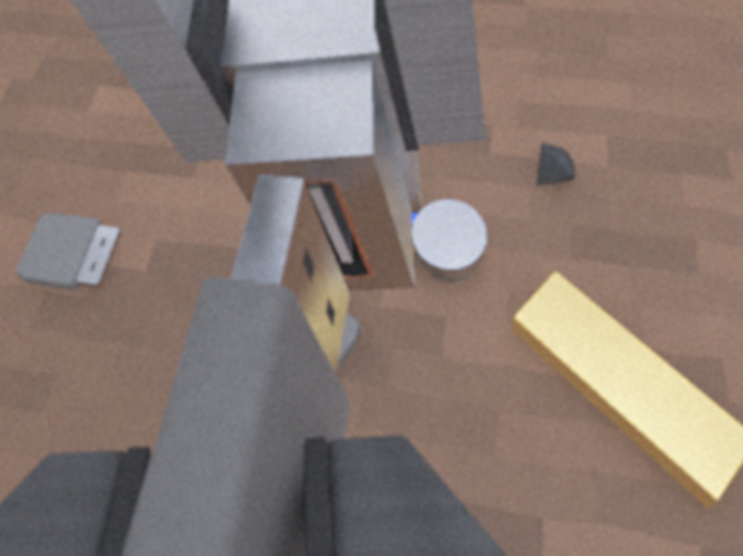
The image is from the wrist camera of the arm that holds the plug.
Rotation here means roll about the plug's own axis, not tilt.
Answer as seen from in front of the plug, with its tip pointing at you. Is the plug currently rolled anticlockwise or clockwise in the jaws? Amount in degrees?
11° clockwise
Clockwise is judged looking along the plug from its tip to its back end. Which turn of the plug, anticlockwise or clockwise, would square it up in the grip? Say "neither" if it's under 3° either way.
anticlockwise
